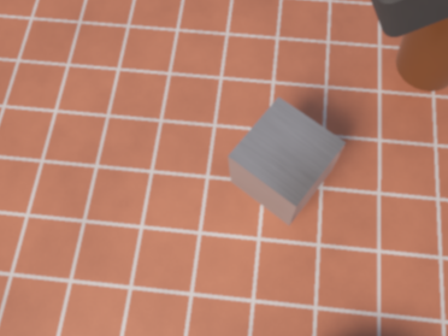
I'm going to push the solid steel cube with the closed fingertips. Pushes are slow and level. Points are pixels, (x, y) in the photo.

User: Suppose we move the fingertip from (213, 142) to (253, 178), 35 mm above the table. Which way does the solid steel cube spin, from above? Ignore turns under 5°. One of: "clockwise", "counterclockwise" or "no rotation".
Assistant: counterclockwise
